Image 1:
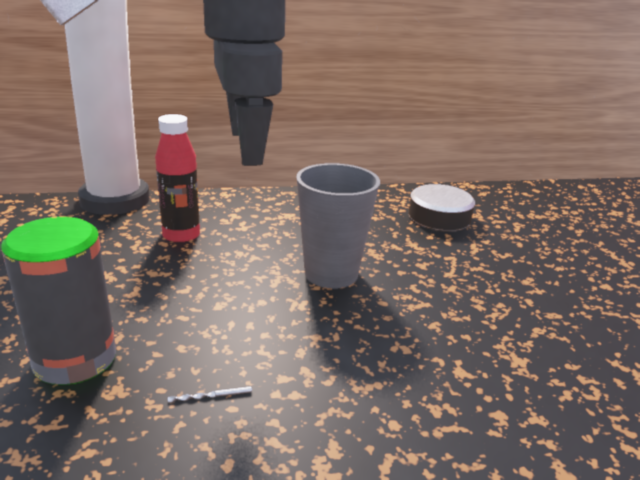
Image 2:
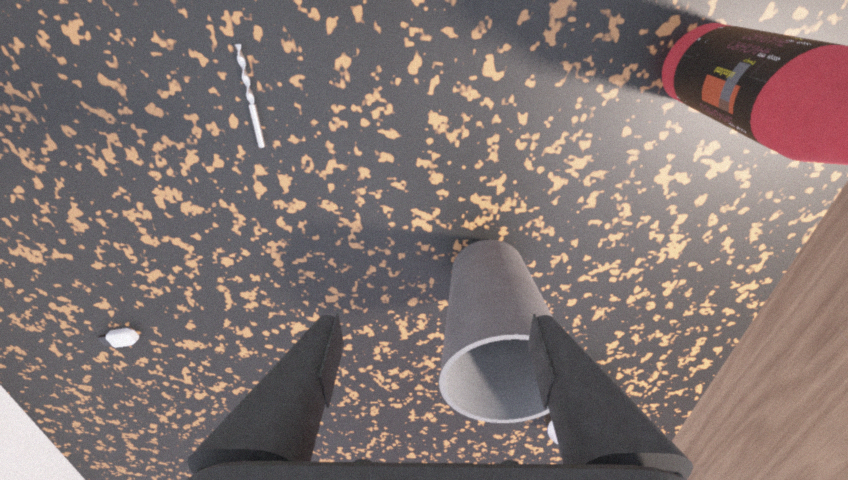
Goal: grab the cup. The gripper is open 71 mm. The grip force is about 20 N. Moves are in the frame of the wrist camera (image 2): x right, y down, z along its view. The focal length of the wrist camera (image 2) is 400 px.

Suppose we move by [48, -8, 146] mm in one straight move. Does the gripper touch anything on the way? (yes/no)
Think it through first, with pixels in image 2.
Path of the gripper's tip: [435, 329] to [495, 274]
Height above the table: 164 mm to 37 mm
After 115 mm, a finger hits the cup at [562, 347].
Answer: yes
